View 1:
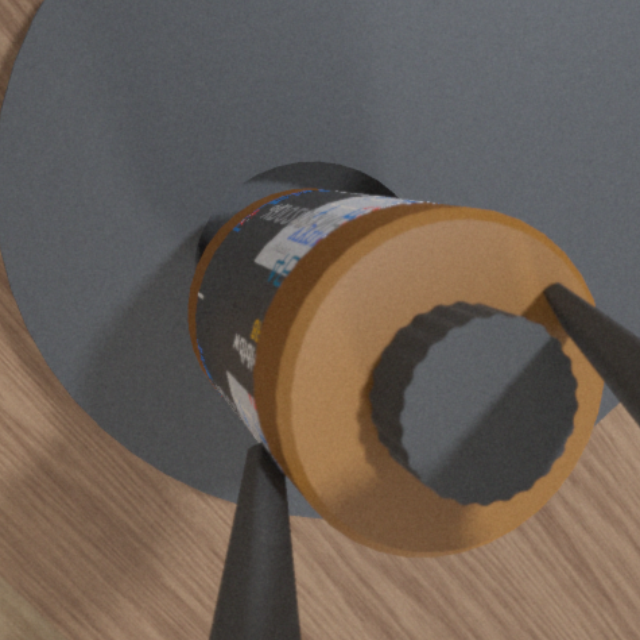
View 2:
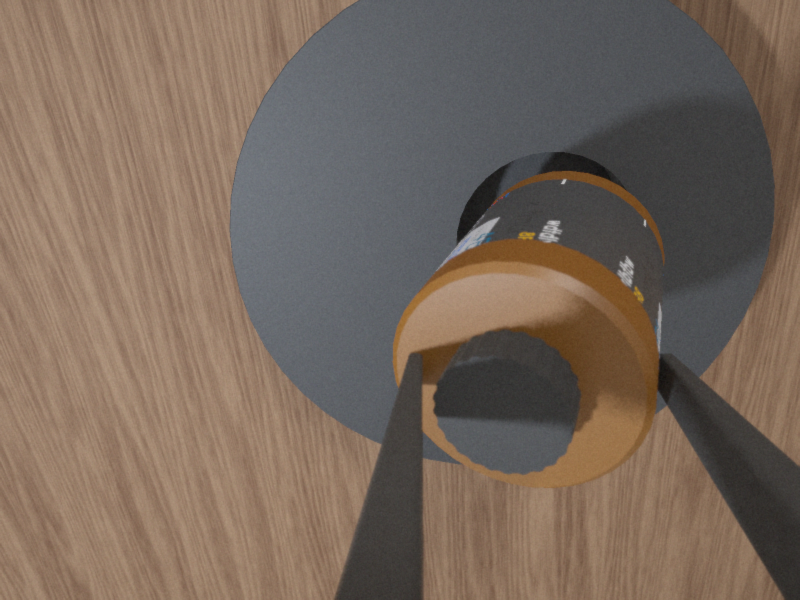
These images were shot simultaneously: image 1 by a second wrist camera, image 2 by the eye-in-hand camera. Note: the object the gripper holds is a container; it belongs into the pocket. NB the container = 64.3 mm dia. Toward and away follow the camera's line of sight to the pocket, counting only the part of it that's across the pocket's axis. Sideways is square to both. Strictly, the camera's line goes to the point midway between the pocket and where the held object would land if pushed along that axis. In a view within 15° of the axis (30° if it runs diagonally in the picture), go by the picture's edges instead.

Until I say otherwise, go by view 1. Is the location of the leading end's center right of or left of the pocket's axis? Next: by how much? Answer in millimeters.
left, 3.4 mm
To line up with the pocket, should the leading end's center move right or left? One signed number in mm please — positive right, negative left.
3.4
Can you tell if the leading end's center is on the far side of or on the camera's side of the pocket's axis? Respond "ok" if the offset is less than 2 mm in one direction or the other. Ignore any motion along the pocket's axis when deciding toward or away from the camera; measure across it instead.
ok
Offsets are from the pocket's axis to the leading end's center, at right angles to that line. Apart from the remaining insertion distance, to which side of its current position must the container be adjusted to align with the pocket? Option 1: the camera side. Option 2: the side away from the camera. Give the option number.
1
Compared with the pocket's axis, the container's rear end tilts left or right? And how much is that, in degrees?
right, 17°
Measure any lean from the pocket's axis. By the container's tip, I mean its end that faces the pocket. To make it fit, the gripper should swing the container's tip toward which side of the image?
Right
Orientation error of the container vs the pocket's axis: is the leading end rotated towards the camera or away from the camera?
away
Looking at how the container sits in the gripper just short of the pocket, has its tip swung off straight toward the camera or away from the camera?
Its tip has swung 9° away from the camera.
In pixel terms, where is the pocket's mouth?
(309, 275)
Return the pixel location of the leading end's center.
(302, 307)
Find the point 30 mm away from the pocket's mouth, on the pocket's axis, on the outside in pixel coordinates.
(317, 317)
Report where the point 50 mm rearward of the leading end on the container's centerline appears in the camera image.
(379, 350)
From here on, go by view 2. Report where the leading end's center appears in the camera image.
(564, 259)
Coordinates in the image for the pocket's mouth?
(545, 241)
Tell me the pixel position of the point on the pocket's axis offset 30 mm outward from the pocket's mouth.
(560, 272)
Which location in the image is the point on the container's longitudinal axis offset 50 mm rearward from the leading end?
(537, 327)
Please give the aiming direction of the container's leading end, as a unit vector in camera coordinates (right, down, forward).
[0.38, -0.43, 0.82]
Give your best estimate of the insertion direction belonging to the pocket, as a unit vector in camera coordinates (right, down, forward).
[0.05, -0.43, 0.90]
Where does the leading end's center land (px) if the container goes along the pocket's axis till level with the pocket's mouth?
(555, 241)
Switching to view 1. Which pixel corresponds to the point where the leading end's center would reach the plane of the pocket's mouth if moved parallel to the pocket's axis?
(298, 282)
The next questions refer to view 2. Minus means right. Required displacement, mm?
3.2 mm
